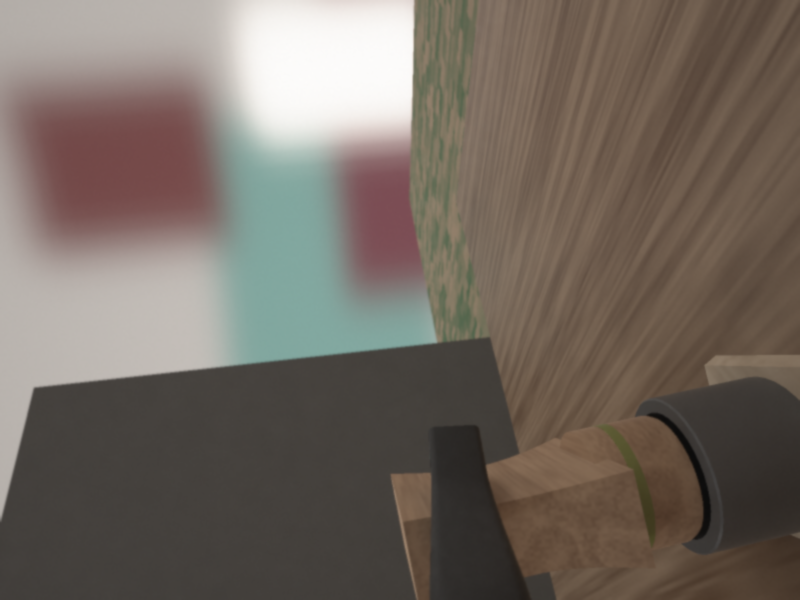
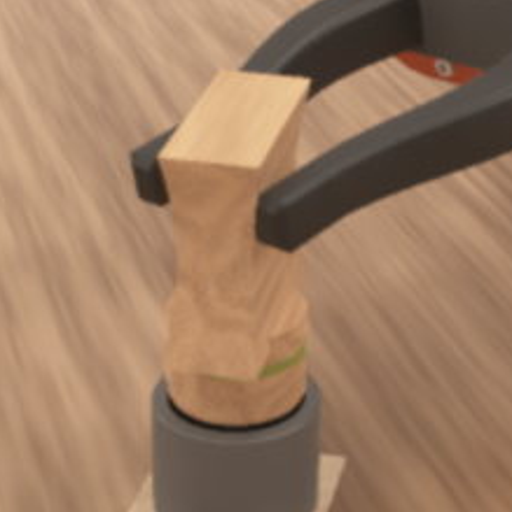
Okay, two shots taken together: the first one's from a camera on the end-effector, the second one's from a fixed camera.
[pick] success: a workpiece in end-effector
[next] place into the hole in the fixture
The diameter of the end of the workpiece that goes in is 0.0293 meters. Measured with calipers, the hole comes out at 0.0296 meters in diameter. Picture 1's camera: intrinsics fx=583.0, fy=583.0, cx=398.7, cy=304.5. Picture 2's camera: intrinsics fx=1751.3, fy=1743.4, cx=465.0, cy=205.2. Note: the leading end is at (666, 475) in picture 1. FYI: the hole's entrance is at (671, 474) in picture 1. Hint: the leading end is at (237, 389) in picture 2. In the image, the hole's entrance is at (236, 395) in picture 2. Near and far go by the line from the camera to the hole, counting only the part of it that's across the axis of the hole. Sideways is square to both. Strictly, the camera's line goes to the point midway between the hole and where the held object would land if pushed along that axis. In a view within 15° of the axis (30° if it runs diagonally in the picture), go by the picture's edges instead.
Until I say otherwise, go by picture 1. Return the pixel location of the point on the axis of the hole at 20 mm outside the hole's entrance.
(591, 492)
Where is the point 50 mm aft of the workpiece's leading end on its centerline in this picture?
(461, 522)
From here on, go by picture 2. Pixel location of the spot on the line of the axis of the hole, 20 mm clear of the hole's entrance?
(236, 313)
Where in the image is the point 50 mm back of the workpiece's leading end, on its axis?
(238, 178)
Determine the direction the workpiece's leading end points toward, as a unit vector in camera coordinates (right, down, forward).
[-0.06, 0.90, 0.43]
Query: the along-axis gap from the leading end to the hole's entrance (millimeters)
1.4 mm
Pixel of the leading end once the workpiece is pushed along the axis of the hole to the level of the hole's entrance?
(237, 394)
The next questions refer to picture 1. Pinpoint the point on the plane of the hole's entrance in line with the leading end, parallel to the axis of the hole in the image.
(671, 474)
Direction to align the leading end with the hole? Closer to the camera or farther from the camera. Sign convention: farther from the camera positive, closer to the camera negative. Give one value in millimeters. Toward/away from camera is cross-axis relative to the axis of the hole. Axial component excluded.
0.1
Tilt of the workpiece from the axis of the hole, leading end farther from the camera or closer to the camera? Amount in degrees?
0°
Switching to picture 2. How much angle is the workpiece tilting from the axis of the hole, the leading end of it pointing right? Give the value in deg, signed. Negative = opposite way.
0
